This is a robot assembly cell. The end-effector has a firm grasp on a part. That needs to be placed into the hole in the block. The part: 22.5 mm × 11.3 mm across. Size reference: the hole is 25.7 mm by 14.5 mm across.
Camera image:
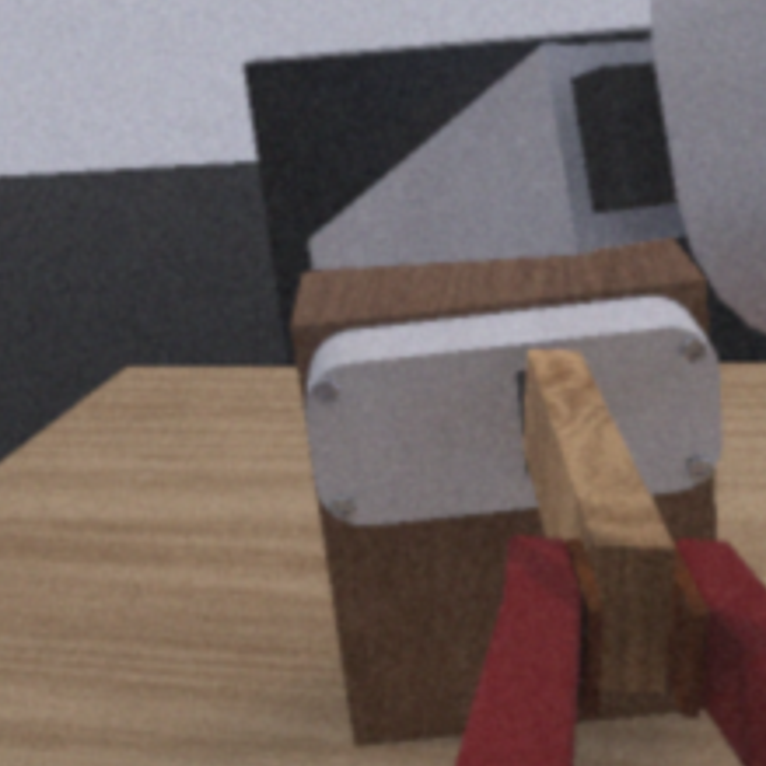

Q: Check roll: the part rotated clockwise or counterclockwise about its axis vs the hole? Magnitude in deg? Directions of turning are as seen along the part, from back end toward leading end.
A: 8° clockwise

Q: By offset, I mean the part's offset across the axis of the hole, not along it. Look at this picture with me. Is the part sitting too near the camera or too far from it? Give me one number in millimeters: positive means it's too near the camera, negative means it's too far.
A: +6.1 mm

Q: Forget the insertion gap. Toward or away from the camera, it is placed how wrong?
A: Too much toward the camera

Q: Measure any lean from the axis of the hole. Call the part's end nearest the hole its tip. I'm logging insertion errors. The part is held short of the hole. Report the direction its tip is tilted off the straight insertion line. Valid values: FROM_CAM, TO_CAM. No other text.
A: FROM_CAM
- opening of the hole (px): (553, 422)
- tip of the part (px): (551, 400)
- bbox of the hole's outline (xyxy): [515, 364, 589, 478]
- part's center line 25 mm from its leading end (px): (564, 436)
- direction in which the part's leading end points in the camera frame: [0.00, -0.25, 0.97]
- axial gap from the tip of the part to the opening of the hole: 2.2 mm
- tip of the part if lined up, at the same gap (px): (554, 425)
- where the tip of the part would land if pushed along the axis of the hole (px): (549, 396)
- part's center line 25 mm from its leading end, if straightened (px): (565, 444)
